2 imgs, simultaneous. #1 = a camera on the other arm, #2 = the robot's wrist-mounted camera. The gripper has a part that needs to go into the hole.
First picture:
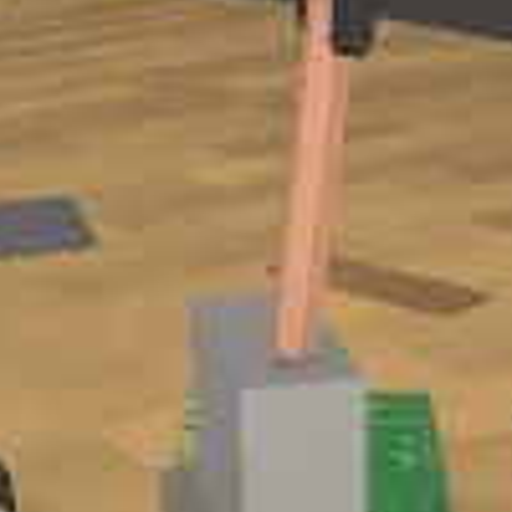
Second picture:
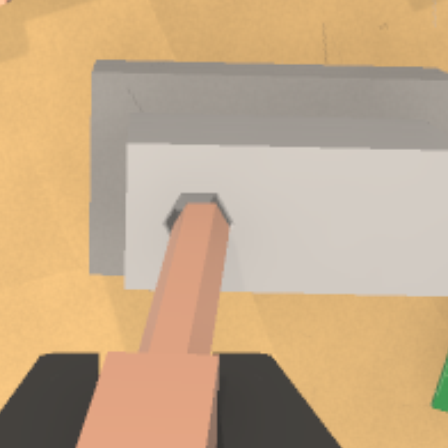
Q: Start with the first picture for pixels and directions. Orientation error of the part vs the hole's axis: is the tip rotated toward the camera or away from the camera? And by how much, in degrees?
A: Away, 4°
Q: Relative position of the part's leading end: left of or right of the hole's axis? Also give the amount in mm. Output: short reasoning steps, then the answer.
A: Tip at [292, 346], hole at [293, 361]
Gap along the axis ≈ 2.4 mm
Pushed straight in, it lands at [293, 360]
Its miss has a component of 0.4 px left
Scale that way ≈ 6.21 px/mm
Offset = 0.4 / 6.21 = 0.1 mm
So: Left, 0.1 mm
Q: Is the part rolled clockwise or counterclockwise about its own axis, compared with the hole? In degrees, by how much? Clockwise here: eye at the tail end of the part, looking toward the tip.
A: Counterclockwise, 1°
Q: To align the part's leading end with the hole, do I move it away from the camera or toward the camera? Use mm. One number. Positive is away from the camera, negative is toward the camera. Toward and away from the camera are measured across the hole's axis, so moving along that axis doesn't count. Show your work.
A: Tip at [292, 346], hole at [293, 361]
Gap along the axis ≈ 2.4 mm
Pushed straight in, it lands at [293, 360]
Its miss has a component of 0.6 px away from the camera
Scale that way ≈ 2.19 px/mm
Offset = 0.6 / 2.19 = 0.3 mm
So: -0.3
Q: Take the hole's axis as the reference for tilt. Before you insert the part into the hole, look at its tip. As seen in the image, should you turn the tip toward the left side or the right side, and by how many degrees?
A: The right side, 8 degrees
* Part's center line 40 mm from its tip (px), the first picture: [321, 107]
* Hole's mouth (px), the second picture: [198, 224]
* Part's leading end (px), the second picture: [201, 227]
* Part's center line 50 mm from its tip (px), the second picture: [170, 369]
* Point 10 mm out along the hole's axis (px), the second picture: [201, 238]
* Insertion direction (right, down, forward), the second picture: [0.00, -0.26, 0.96]
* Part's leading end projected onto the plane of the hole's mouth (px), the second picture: [200, 224]
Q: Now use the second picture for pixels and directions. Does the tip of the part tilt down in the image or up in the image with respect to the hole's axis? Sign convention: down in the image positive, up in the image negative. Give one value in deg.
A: -6
